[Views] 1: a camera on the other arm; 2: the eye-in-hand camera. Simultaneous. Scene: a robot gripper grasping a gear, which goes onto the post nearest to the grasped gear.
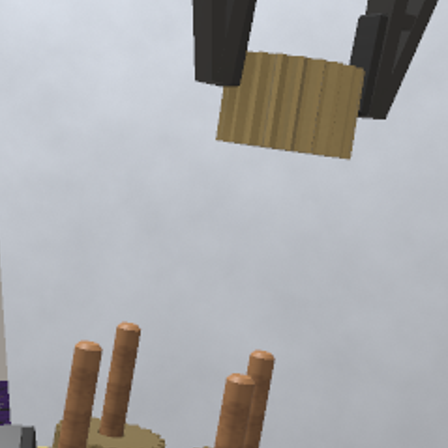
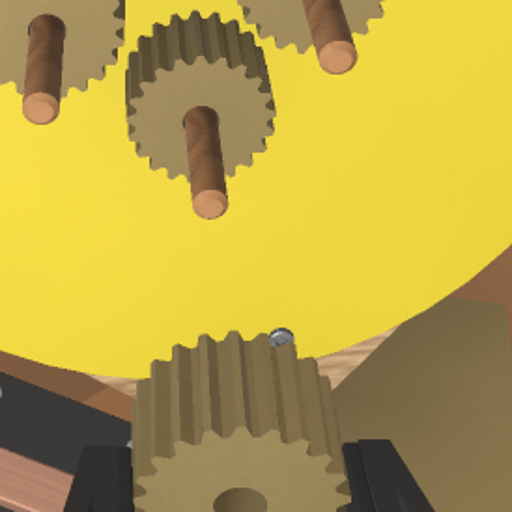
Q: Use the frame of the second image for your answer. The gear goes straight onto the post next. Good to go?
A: Yes. It's lined up and straight, so guide it straight on.
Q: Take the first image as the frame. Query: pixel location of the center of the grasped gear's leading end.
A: (282, 149)
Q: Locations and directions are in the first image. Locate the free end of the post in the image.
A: (241, 376)
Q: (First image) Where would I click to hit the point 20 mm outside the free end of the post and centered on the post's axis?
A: (261, 265)
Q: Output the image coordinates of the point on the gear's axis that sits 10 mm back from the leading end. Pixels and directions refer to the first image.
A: (291, 92)
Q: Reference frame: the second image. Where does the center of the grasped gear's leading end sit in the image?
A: (232, 407)
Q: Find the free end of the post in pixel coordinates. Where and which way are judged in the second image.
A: (210, 208)
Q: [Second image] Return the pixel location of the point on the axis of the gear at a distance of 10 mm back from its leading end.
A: (237, 469)
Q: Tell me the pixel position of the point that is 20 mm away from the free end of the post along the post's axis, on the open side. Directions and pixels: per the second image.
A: (220, 295)
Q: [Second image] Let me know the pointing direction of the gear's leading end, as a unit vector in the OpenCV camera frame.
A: [0.03, -0.56, 0.83]
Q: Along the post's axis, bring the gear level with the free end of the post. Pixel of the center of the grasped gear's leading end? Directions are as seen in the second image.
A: (210, 208)
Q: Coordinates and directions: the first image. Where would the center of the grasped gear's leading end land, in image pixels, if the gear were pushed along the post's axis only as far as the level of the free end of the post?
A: (242, 376)
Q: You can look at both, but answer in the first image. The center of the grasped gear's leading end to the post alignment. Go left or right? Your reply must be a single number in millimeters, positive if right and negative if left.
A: -0.1
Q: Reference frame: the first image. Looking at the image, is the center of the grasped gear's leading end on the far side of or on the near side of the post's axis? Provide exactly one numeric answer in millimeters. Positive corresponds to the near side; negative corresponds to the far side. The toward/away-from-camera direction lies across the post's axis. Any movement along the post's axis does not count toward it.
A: 0.2
